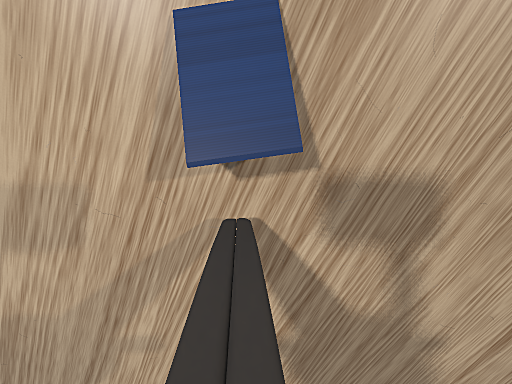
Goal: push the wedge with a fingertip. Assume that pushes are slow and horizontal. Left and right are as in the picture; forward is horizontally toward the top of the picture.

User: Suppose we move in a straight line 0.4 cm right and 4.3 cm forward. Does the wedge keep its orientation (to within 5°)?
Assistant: Yes.
